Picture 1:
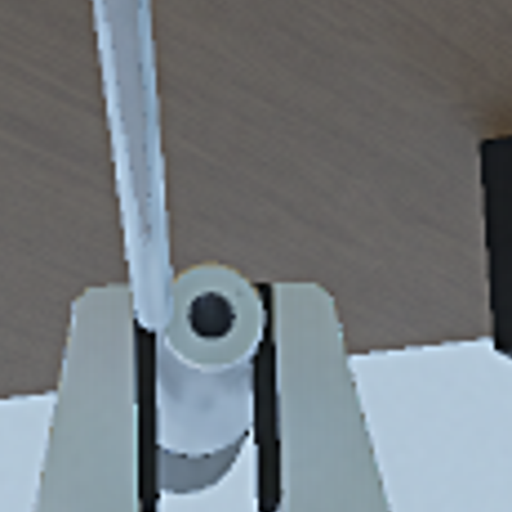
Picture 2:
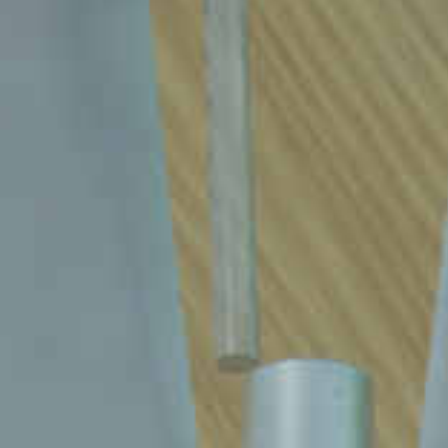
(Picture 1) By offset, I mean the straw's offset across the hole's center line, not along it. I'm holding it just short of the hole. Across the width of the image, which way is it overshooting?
To the left.

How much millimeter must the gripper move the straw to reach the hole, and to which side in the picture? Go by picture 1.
6.0 mm to the right

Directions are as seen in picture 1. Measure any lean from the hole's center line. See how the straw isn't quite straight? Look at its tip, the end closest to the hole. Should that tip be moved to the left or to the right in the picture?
Left

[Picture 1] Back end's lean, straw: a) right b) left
b

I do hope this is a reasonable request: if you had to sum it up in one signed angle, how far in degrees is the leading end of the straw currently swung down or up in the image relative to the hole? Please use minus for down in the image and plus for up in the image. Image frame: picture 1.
-4.2°

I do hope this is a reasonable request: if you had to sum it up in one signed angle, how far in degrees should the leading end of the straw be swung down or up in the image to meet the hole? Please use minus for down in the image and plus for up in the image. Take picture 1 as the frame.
+4.2°
